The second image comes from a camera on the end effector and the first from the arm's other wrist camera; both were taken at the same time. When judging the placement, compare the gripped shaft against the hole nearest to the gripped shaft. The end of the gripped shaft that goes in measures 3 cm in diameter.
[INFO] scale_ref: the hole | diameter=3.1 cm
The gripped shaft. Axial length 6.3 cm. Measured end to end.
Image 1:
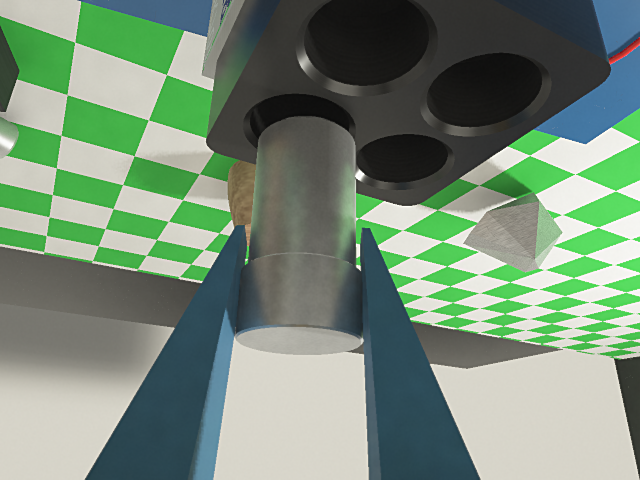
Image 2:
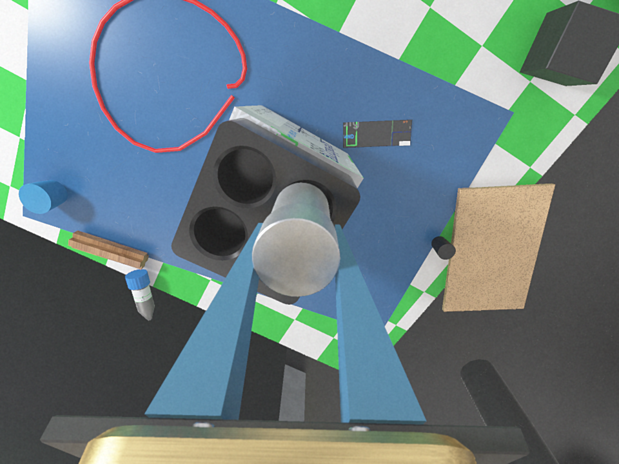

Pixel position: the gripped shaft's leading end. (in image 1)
(307, 142)
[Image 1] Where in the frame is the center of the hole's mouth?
(299, 131)
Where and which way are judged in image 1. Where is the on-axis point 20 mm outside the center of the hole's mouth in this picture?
(296, 187)
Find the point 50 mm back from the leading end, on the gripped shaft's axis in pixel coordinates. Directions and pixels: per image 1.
(301, 296)
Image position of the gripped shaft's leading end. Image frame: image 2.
(301, 208)
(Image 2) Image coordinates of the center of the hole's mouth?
(306, 209)
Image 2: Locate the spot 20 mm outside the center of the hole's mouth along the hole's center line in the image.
(305, 222)
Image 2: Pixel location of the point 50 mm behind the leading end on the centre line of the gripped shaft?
(297, 246)
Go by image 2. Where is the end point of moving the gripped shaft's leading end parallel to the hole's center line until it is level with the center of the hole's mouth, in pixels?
(302, 206)
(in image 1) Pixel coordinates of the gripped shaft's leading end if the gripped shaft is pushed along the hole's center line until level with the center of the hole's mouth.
(307, 135)
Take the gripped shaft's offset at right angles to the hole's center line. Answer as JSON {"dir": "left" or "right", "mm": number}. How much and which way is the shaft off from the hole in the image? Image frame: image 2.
{"dir": "left", "mm": 2.5}
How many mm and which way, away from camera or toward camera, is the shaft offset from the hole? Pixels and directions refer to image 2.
1.7 mm toward the camera.
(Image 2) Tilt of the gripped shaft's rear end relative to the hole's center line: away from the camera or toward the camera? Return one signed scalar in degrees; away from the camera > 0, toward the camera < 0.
0
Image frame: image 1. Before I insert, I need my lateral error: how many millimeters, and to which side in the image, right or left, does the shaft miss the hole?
2.5 mm, right
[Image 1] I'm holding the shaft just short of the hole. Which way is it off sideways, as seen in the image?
Right.
